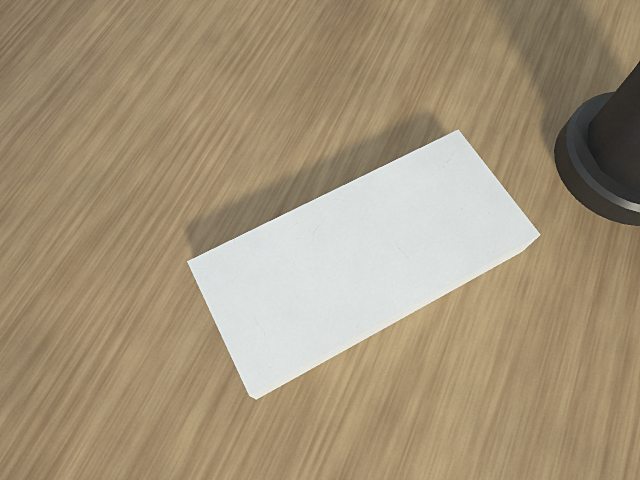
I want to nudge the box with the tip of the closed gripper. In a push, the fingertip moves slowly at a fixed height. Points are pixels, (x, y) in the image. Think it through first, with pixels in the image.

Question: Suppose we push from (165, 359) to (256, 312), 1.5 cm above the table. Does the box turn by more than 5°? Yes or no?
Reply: Center of mass: (363, 256)
Looking along the push, its line passes 0.1 cm right of the center of mass.
That leaves almost no lever to turn it.
Answer: No
